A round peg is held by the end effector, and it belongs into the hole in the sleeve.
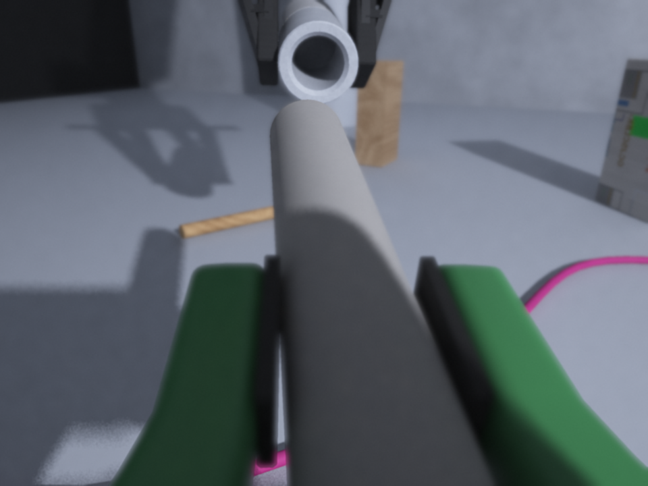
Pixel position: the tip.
(306, 136)
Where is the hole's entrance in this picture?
(318, 64)
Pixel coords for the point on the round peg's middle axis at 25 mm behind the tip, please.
(320, 198)
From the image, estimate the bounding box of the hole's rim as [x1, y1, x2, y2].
[291, 36, 344, 91]
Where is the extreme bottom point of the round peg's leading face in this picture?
(307, 170)
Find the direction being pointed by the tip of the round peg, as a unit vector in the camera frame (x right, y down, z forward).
[-0.11, -0.54, 0.83]
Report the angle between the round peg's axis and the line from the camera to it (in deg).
21
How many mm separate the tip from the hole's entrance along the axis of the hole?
Unclear when looking along the axis: about 38 to 53 mm. A side view would help.
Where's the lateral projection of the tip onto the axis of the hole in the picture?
(335, 127)
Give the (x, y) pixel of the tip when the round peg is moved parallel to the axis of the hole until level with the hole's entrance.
(298, 71)
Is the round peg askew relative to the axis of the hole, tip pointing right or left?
left
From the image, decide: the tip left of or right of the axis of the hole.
left
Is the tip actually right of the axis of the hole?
no
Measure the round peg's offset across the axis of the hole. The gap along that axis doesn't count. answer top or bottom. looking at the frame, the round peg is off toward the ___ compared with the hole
bottom
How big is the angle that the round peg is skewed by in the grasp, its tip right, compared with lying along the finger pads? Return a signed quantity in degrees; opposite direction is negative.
-3
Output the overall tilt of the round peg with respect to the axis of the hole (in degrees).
2
